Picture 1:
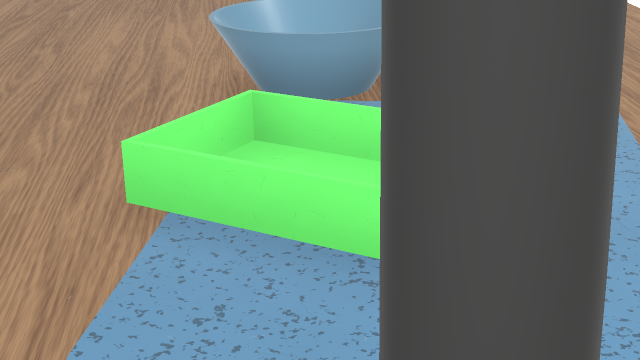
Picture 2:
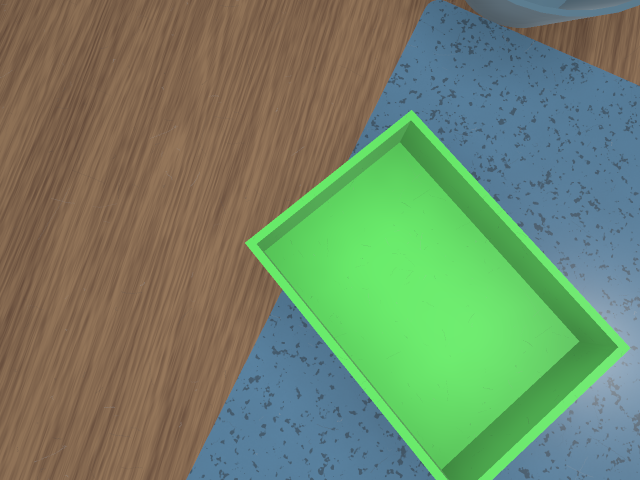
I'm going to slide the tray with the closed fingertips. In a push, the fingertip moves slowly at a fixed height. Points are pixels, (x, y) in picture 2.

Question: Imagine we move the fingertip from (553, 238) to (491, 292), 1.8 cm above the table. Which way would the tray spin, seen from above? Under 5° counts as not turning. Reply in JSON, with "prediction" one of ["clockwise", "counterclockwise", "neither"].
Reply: {"prediction": "clockwise"}
